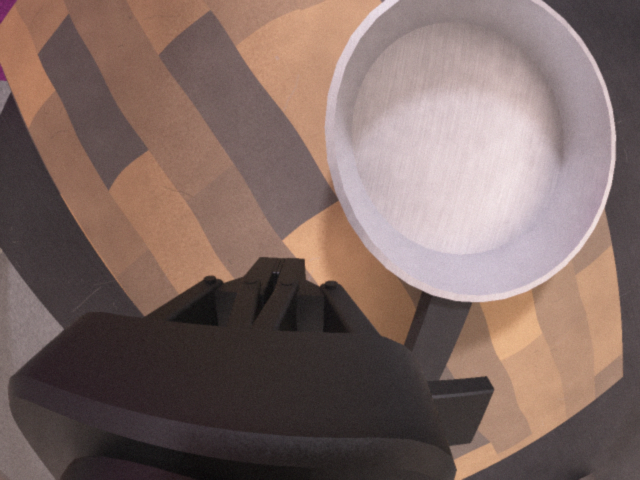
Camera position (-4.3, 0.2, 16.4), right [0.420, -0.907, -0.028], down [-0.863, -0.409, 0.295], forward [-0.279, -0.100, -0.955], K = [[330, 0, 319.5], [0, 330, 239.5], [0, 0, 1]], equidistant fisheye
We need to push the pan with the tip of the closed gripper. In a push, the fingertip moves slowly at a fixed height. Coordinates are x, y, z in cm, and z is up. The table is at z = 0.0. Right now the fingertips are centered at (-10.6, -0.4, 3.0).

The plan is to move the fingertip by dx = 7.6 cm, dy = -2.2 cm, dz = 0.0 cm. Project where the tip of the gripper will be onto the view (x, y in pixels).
(404, 143)

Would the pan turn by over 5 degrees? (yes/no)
yes

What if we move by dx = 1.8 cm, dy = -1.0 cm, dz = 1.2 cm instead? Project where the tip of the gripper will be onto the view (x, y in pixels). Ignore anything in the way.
(318, 265)

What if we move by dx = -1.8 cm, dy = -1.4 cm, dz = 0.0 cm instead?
(294, 321)
